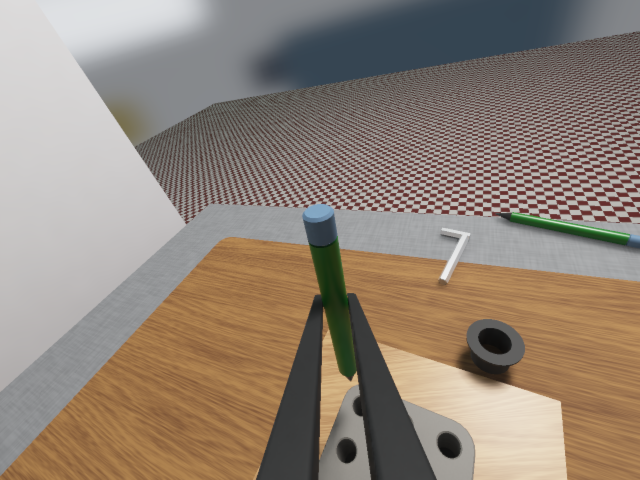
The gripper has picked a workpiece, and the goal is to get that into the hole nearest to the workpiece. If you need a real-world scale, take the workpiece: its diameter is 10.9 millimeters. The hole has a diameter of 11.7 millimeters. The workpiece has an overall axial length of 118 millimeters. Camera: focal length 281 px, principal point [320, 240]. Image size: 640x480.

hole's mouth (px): [361, 405]
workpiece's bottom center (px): [350, 380]
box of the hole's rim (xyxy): [352, 395, 371, 416]
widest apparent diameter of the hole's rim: 20 px
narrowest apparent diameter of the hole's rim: 18 px
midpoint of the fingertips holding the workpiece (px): [335, 297]
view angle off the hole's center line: 20°
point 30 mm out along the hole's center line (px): [354, 385]
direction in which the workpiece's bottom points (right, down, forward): [0.16, 0.78, 0.60]
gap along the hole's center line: 2.48 cm
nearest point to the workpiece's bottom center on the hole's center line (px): [355, 389]
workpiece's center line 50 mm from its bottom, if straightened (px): [333, 335]
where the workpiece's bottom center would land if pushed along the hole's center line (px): [356, 397]
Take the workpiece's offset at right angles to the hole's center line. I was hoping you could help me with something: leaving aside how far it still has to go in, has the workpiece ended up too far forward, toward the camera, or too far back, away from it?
back
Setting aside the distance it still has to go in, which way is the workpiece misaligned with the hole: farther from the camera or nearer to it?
Farther
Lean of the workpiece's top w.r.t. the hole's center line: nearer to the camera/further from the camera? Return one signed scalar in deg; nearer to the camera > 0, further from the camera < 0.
-1
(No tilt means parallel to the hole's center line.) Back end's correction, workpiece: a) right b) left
b
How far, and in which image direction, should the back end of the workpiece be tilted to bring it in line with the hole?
5° to the left
